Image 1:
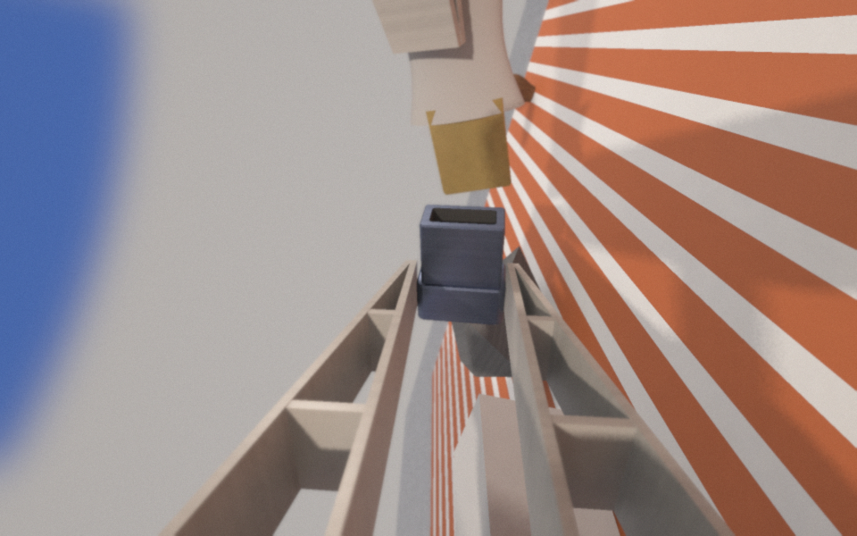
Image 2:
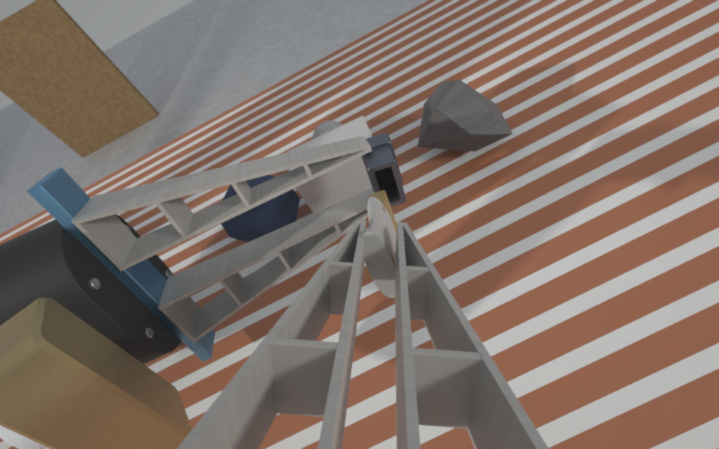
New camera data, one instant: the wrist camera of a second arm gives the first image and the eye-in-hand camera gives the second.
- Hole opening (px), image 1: [463, 215]
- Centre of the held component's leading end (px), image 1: [477, 183]
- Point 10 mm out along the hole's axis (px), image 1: [464, 180]
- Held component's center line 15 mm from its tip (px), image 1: [467, 124]
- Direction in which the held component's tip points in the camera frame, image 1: [0.21, 0.76, 0.62]
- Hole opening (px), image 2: [387, 186]
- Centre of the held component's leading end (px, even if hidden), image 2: [383, 208]
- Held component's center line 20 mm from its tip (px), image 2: [382, 228]
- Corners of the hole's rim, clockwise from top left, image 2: [373, 171], [391, 166], [401, 199], [384, 205]
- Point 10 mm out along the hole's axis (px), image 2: [391, 197]
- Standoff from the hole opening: 11 mm
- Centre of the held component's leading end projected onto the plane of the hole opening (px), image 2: [380, 195]
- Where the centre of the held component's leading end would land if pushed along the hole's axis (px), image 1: [475, 224]

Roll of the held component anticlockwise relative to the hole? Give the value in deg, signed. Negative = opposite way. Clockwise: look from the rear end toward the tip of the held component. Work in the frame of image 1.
3

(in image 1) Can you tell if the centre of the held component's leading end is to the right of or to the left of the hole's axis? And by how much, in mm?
Right, 3 mm

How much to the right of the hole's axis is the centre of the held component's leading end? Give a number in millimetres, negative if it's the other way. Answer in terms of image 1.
3

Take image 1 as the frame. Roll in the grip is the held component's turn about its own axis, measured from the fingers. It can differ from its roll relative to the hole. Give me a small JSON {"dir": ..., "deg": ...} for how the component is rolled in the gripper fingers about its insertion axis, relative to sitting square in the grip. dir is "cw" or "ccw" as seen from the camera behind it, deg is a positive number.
{"dir": "ccw", "deg": 22}

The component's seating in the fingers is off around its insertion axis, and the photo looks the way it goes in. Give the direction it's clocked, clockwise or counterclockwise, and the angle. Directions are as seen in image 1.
counterclockwise, 22°

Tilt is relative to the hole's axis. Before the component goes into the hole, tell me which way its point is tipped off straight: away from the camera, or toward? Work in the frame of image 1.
Away

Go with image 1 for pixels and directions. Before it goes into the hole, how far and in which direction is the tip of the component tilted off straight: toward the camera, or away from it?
5° away from the camera

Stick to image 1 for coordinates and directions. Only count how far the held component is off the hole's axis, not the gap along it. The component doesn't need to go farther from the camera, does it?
Yes, it does.

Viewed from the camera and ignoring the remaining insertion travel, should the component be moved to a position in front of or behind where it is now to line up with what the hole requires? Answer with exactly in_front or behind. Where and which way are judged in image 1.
behind

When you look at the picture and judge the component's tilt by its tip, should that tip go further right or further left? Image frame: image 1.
The tip should go further left.
